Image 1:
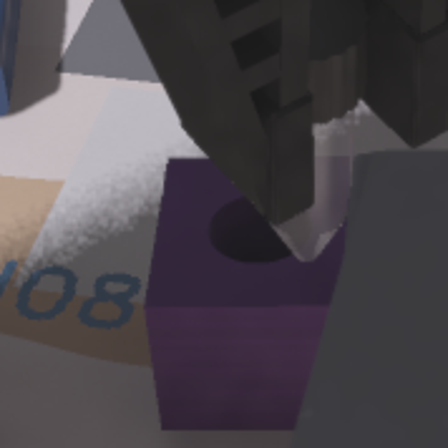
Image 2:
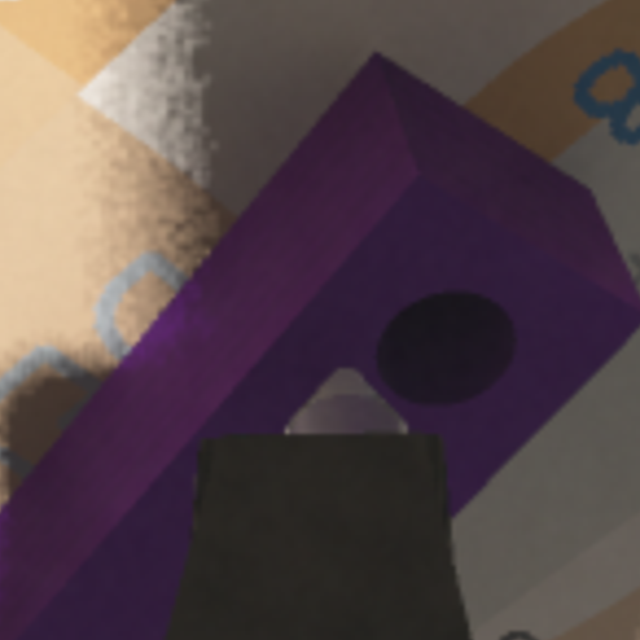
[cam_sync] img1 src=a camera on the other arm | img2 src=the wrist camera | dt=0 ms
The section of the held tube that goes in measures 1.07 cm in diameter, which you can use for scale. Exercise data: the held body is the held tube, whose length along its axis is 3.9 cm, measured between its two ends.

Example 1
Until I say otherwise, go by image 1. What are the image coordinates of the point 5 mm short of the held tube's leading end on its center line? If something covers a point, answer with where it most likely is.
[306, 226]
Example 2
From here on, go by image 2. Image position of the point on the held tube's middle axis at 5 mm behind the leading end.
[346, 413]
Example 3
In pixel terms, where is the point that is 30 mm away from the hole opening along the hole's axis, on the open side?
[521, 582]
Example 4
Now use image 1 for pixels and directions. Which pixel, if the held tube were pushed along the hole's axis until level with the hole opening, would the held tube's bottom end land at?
[307, 268]
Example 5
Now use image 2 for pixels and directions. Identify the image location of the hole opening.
[446, 350]
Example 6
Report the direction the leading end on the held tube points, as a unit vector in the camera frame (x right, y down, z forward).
[0.00, -0.61, 0.80]
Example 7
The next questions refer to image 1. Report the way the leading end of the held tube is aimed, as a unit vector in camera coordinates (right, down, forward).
[-0.06, 0.65, 0.76]
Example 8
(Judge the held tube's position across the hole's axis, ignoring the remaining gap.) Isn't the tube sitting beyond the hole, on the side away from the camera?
No
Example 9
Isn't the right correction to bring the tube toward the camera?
No
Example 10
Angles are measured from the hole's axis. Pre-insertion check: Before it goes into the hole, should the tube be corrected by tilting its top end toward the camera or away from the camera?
Its top end should be tilted 9° away from the camera.
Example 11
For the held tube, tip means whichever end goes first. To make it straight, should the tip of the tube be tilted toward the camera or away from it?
The tip should be tilted 9° toward the camera.
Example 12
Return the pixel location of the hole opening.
[260, 228]
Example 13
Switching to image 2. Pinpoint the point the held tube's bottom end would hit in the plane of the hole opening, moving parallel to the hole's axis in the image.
[341, 363]
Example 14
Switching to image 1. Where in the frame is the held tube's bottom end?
[306, 253]
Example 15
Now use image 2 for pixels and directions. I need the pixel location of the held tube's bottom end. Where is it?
[345, 380]
